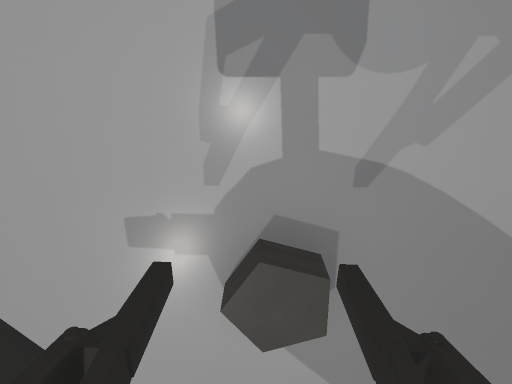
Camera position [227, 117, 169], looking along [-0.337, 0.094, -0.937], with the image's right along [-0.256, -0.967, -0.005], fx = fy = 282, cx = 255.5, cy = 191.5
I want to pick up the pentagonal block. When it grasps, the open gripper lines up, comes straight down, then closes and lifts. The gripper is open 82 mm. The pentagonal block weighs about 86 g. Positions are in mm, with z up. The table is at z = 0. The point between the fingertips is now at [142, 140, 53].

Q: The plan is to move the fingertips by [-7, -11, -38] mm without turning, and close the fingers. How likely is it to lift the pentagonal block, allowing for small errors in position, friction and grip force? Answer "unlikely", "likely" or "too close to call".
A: unlikely

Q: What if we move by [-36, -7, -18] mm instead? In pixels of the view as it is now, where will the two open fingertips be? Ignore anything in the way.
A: [212, 301] and [350, 303]

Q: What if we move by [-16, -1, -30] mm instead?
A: [197, 264] and [330, 266]

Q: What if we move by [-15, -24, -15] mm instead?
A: [229, 270] and [377, 272]

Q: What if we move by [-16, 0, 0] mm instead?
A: [183, 299] and [342, 301]

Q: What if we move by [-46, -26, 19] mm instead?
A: [246, 363] and [417, 365]

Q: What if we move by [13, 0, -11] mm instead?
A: [169, 239] and [327, 241]

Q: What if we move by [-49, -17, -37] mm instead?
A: [237, 293] and [360, 294]

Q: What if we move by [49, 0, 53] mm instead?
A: [50, 248] and [361, 252]
